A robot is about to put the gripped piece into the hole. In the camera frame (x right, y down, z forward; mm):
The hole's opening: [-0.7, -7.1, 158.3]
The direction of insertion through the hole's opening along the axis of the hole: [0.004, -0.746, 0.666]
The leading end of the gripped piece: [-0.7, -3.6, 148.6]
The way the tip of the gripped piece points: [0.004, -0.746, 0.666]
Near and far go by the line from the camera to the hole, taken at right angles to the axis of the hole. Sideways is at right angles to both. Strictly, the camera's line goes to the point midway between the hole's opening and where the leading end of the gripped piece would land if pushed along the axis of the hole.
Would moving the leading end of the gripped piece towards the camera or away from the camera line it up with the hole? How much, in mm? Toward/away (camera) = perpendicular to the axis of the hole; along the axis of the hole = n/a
5 mm away
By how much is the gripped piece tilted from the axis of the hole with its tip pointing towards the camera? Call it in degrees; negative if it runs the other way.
0
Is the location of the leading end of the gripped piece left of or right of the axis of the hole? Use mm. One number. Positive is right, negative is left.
0
